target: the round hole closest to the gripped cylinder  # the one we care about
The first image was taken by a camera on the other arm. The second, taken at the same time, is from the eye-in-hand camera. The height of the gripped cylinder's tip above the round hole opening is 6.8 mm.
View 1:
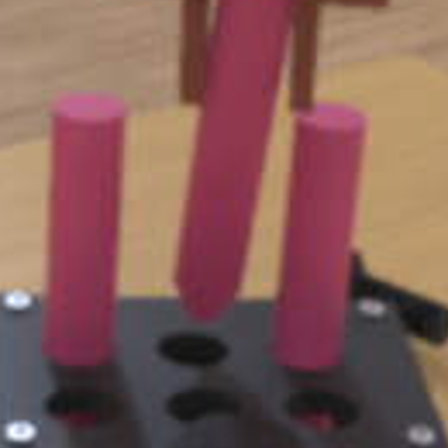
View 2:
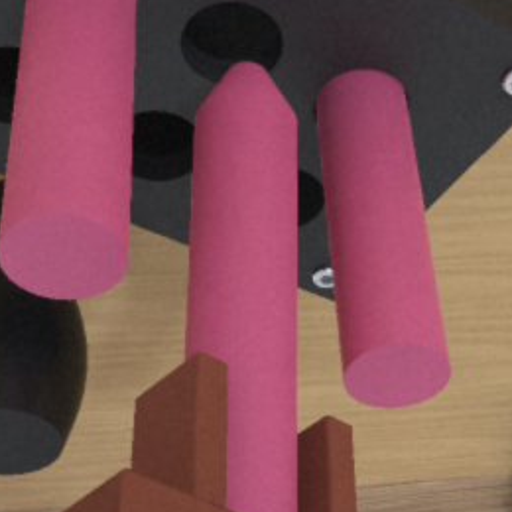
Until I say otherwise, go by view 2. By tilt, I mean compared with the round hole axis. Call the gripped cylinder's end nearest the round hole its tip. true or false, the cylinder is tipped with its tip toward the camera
true
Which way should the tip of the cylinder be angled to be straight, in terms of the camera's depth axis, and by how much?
Away from the camera, 10.1°
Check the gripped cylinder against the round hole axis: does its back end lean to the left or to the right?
Left
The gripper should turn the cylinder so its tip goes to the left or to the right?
So the tip goes to the left.
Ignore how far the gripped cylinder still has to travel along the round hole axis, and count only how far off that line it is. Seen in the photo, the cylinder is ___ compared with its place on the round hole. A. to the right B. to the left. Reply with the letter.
A
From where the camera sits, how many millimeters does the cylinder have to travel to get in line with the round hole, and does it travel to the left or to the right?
2 mm, to the left
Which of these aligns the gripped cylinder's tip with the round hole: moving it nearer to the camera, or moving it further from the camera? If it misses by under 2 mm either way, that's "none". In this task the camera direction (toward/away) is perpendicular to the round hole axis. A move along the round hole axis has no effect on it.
none
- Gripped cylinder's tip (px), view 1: (201, 314)
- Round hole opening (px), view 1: (192, 349)
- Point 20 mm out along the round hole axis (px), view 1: (200, 254)
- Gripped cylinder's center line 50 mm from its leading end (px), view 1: (241, 86)
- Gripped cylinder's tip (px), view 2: (247, 75)
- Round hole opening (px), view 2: (232, 44)
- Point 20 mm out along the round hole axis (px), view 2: (236, 147)
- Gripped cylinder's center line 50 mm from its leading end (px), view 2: (239, 422)
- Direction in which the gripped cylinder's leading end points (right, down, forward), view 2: [-0.02, -0.90, 0.44]
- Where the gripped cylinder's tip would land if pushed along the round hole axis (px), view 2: (245, 42)
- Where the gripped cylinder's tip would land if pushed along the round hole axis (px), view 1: (199, 346)
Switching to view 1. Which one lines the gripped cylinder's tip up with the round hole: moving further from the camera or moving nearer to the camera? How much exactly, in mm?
Nearer, 1 mm
